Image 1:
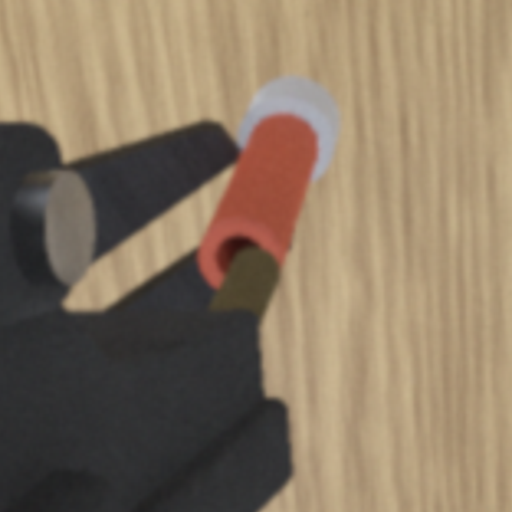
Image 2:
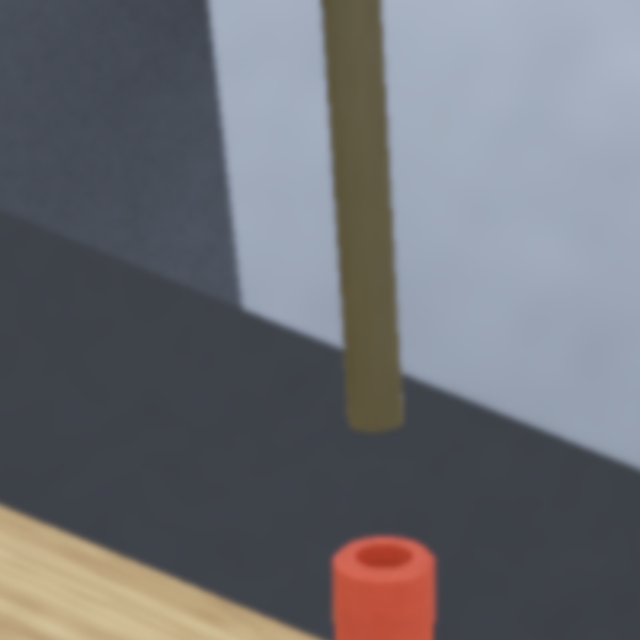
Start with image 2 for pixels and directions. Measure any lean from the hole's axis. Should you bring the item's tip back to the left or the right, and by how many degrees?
The left, 3°

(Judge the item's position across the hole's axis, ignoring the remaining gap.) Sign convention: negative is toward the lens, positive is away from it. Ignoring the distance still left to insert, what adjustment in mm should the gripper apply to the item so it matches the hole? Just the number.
-4.0

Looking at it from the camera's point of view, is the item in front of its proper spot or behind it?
behind

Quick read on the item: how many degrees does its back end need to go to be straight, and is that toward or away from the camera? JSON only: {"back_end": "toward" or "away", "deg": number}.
{"back_end": "toward", "deg": 2}

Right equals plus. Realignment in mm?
0.6 mm
